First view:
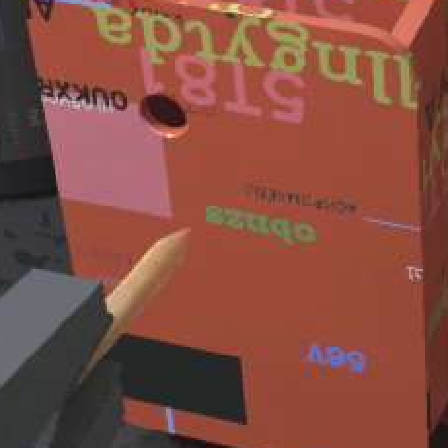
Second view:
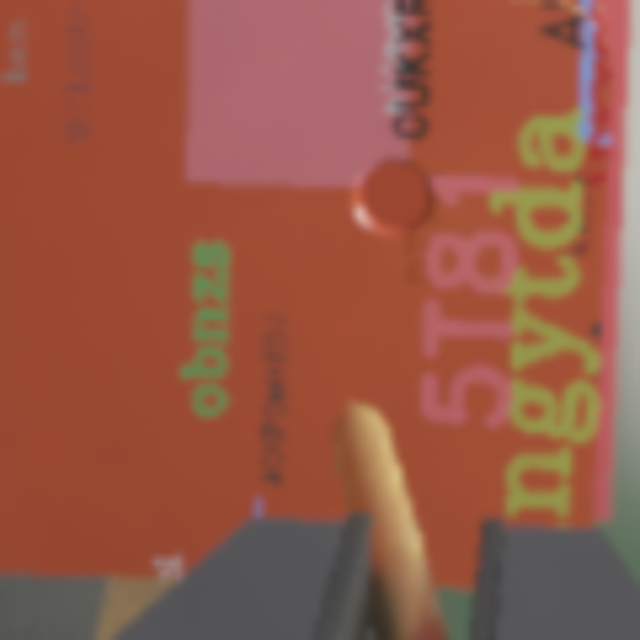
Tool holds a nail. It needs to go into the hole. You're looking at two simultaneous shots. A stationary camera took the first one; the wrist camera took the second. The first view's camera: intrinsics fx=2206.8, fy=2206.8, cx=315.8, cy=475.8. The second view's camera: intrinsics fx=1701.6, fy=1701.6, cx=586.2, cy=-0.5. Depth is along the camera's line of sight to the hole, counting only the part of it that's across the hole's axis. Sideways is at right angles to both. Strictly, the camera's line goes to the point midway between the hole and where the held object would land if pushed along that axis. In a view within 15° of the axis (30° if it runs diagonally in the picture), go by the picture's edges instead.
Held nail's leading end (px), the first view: (188, 230)
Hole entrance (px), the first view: (163, 116)
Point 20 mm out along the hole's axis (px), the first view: (103, 209)
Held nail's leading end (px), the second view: (350, 404)
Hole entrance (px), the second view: (393, 197)
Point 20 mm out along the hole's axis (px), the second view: (367, 260)
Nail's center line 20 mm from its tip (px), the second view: (379, 515)
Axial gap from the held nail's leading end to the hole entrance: 19.5 mm
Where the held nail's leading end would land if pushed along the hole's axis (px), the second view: (378, 324)
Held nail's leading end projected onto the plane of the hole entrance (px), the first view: (244, 137)
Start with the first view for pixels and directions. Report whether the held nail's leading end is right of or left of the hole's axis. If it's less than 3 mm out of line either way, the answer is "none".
Right
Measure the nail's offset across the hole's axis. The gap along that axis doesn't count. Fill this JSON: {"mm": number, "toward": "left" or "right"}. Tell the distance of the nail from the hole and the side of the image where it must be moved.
{"mm": 10.5, "toward": "left"}
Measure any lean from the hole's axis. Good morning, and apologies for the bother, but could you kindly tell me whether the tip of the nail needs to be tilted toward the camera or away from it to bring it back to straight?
Toward
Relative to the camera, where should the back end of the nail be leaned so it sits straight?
Away from the camera
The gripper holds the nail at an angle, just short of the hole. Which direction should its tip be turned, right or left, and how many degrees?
Left, 6.0 degrees
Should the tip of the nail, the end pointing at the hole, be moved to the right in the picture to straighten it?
No
